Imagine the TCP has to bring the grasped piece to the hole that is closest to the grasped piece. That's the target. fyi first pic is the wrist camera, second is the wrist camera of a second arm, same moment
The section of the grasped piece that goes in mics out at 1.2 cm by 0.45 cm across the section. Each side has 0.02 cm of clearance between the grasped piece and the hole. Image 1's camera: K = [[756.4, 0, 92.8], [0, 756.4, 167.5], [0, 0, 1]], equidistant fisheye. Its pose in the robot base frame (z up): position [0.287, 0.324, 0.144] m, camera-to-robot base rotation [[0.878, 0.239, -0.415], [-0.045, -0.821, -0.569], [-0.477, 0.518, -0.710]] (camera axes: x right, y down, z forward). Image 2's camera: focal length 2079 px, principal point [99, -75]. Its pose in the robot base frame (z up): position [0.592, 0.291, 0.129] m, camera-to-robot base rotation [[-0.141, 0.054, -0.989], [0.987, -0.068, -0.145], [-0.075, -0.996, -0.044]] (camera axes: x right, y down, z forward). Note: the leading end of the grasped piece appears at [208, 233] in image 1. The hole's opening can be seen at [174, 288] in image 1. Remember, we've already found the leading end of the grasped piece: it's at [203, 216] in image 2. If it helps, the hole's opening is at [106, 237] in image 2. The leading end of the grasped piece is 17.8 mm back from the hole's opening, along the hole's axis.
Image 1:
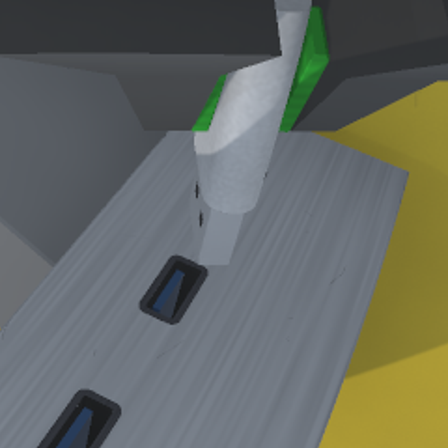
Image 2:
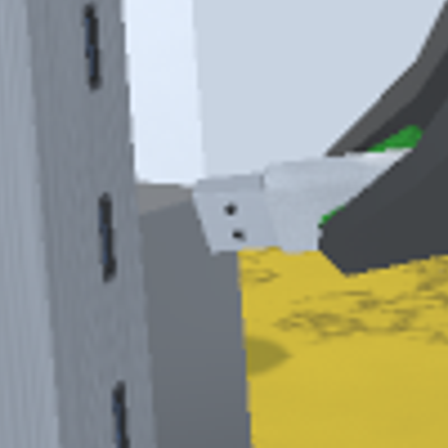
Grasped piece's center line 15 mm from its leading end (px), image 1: [228, 154]
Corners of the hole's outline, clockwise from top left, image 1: [176, 259], [202, 271], [172, 319], [144, 306]
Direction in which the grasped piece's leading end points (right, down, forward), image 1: [-0.06, 0.72, 0.69]
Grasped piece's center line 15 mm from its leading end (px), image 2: [293, 207]
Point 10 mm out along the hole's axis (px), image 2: [164, 236]
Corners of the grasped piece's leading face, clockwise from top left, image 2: [195, 178], [214, 235], [210, 253], [191, 196]
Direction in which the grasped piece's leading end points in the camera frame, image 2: [-0.94, 0.14, 0.31]
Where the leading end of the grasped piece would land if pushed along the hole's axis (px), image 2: [98, 217]
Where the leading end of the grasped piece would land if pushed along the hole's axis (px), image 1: [184, 313]

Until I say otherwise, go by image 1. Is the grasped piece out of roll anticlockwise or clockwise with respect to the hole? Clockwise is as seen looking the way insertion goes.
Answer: Anticlockwise

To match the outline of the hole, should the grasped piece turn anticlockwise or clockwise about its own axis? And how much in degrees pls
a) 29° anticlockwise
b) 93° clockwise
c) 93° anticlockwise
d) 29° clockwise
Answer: d

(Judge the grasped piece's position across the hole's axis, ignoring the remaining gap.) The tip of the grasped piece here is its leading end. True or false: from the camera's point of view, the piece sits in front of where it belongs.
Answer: True

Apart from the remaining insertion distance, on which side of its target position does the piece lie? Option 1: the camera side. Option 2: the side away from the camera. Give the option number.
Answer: 1

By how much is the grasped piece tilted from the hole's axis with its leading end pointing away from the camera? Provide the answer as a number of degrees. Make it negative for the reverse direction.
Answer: 5

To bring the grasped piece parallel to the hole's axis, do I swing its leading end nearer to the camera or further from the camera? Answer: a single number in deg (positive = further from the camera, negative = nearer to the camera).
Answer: -5
